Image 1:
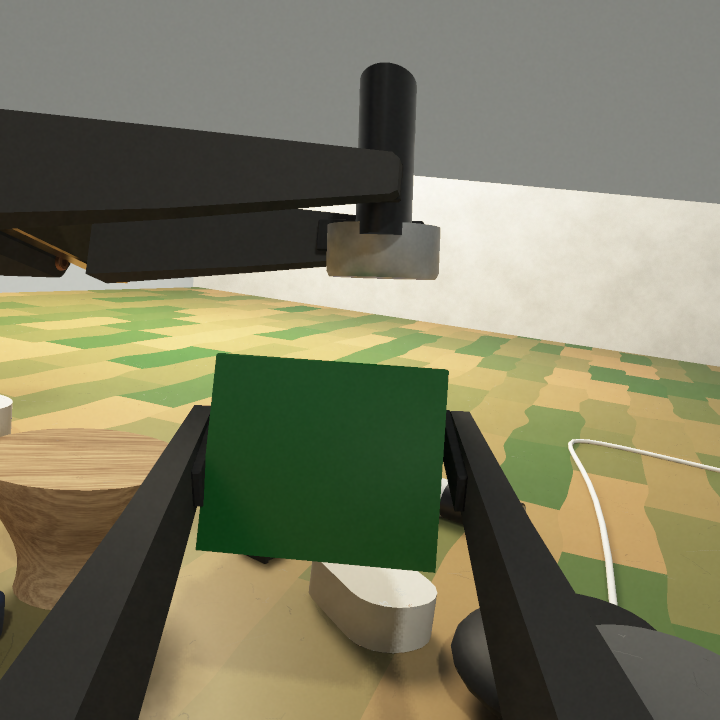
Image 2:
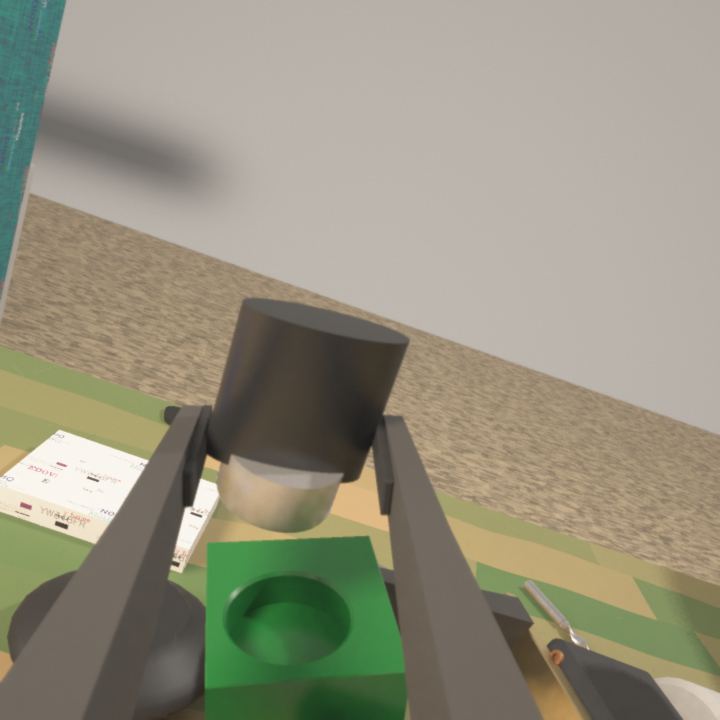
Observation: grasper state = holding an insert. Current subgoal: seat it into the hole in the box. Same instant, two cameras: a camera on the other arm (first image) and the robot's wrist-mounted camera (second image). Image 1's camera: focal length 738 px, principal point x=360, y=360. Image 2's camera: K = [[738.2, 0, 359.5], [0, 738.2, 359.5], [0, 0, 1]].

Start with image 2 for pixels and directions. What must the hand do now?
Tilt the insert's back end 13° to the left, pivoting on its tip. Move the insert 0.53 cm to the right and 1.17 cm toward the viewer. Then slide it straight in.
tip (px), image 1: x=382, y=277
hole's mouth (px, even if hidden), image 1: x=323, y=372
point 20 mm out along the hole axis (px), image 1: x=330, y=293
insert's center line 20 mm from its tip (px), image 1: x=384, y=198
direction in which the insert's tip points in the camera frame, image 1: [-0.03, 1.00, 0.09]
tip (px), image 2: x=273, y=496
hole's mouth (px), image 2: x=289, y=614
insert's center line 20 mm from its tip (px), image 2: x=295, y=426
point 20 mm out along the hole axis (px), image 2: x=293, y=546
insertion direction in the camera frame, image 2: [-0.08, 0.92, 0.39]
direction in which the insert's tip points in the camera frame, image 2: [-0.30, 0.88, 0.37]
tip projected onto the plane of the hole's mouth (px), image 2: x=269, y=581
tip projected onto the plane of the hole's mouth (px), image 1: x=374, y=378
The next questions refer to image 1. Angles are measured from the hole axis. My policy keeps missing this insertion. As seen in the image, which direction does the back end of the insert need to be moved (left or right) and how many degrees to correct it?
Right, 3 degrees
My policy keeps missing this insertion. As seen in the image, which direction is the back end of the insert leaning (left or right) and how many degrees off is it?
Left, 3 degrees
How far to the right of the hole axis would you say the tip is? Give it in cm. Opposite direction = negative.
1.26
